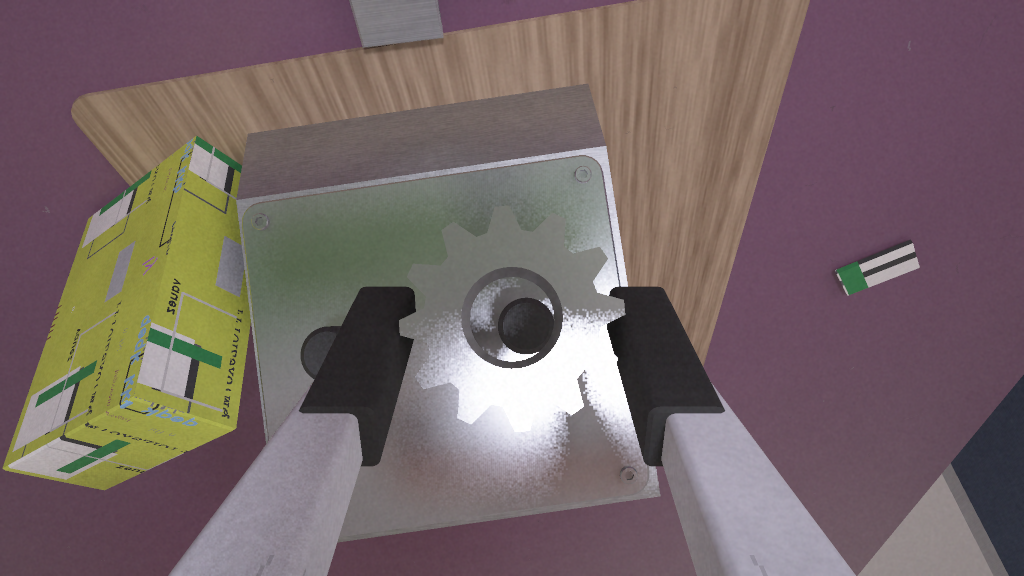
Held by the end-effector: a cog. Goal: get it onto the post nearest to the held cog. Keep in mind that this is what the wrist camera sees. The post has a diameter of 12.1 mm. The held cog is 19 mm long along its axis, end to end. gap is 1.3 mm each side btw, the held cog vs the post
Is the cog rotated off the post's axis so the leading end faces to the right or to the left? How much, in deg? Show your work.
Leading end at [512, 319]
10 mm back along its center line: [512, 318]
If it were straight, that would be at [511, 318]
The difference has a component of 0.9 px to the right
At about 6.36 px/mm, that's 0.9 / 6.36 = 0.1 mm
Its back end leans asin(0.1 / 10) = 1° that way, so its leading end points to the left
Final answer: Left, 1°
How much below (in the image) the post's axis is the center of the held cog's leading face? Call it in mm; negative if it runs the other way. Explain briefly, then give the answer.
Leading end at [512, 319], post at [526, 326]
Gap along the axis ≈ 24.1 mm
Pushed straight on, it lands at [513, 319]
Its miss has a component of 6.5 px toward the top of the picture
Scale that way ≈ 4.77 px/mm
Offset = 6.5 / 4.77 = 1.4 mm
Final answer: -1.4
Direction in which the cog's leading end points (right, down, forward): [0.00, 0.06, 1.00]
